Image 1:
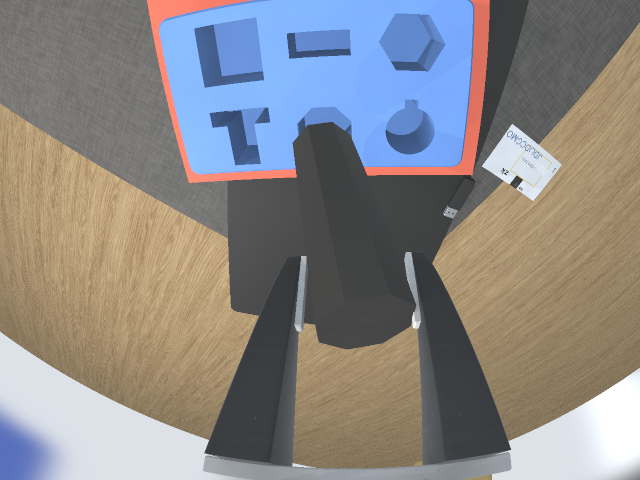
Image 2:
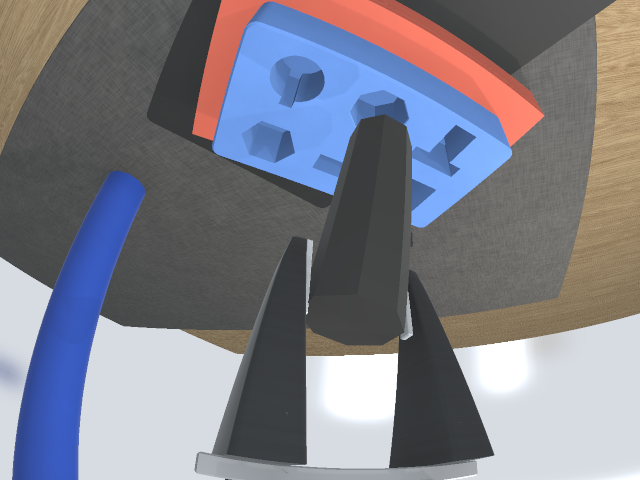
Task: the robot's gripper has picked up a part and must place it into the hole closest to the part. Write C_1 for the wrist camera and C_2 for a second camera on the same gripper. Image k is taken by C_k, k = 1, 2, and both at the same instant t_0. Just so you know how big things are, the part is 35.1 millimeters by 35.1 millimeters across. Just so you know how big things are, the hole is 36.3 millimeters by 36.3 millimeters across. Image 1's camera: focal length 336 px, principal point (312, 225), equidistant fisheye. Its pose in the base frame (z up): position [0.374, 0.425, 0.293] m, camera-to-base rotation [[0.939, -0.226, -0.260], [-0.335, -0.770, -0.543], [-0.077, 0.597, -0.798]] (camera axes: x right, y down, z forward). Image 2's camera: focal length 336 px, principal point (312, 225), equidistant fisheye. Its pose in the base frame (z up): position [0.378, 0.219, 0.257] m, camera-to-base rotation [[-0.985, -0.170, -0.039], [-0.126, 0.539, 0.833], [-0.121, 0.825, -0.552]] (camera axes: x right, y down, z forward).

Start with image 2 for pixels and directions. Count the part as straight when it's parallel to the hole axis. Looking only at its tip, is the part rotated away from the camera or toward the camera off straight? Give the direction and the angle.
Away from the camera, 11°

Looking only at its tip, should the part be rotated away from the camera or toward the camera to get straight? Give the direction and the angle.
Toward the camera, 11°

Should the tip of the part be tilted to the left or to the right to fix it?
The tip should be tilted to the left.

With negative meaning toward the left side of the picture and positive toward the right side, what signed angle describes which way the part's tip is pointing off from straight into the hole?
+5°
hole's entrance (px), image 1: (325, 132)
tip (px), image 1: (322, 148)
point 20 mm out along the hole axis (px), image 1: (324, 144)
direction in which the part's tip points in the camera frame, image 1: [-0.10, -0.68, 0.73]
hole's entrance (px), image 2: (379, 115)
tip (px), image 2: (381, 141)
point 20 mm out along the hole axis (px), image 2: (379, 134)
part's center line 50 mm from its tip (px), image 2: (373, 193)
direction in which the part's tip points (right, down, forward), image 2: [0.23, -0.70, 0.68]
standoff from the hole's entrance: 27 mm
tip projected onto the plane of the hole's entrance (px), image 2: (380, 115)
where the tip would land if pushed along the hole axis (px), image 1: (324, 133)

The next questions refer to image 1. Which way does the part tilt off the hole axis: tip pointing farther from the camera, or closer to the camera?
closer

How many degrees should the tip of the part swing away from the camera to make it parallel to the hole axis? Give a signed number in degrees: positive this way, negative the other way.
5

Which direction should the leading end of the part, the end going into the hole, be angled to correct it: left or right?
right

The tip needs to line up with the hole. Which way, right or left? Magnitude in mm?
right, 1 mm
